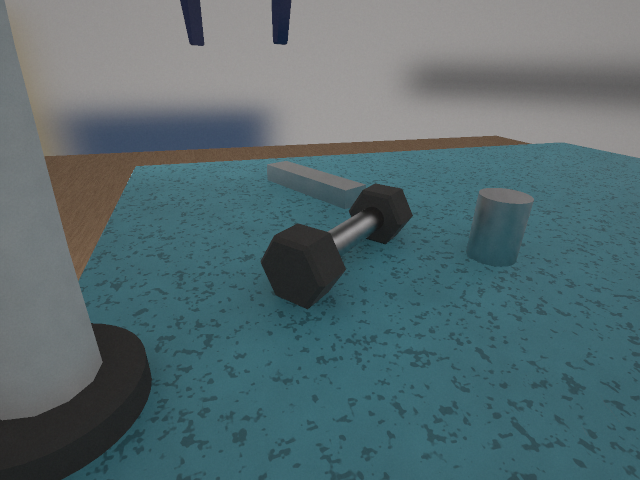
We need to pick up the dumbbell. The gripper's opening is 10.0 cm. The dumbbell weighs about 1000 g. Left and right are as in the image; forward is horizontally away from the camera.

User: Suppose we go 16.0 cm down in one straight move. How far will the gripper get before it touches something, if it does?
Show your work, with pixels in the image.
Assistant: Path of the gripper's tip: (236, 45) to (247, 203)
Height above the table: 17.9 cm to 1.8 cm
Nothing is in the way.
Answer: All the way
